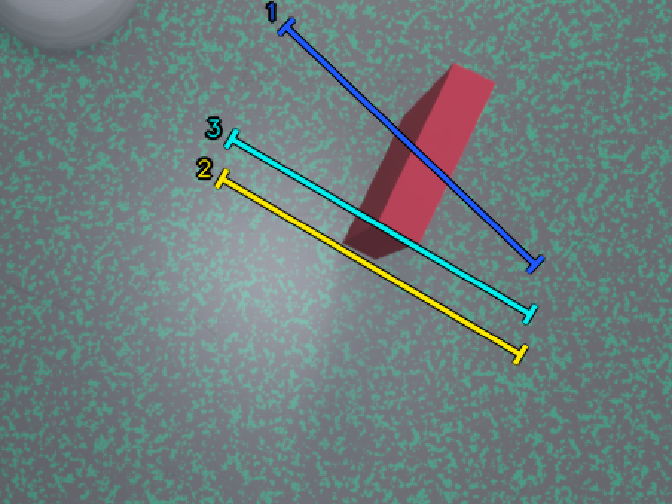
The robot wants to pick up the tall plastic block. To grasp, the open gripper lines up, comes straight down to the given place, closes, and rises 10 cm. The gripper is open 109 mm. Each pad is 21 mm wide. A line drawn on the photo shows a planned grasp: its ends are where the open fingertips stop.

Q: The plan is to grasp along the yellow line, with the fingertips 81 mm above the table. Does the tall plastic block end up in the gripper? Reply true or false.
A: false
